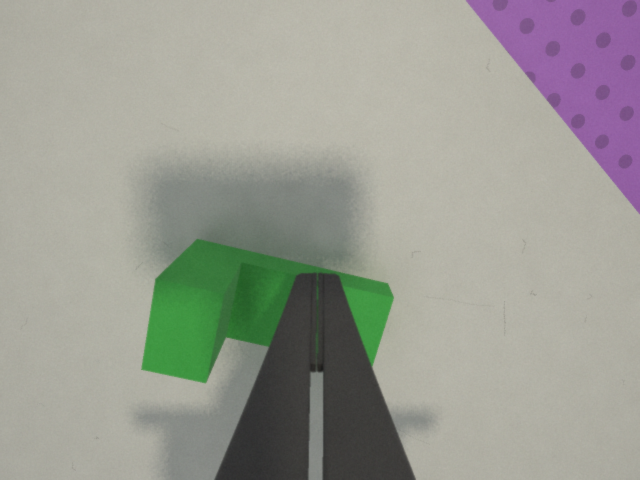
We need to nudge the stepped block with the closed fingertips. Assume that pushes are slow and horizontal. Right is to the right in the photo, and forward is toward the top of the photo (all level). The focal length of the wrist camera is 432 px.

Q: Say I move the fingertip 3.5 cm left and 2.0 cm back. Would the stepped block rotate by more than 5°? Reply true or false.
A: true

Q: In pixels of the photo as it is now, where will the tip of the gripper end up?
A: (210, 335)

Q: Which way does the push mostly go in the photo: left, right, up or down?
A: left

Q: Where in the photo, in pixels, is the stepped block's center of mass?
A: (256, 306)

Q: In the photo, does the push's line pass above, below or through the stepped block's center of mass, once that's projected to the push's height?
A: Above it

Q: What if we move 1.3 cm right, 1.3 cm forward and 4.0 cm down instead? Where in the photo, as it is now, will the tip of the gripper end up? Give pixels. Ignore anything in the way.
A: (351, 211)

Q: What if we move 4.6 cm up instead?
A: (316, 352)

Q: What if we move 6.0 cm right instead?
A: (507, 277)
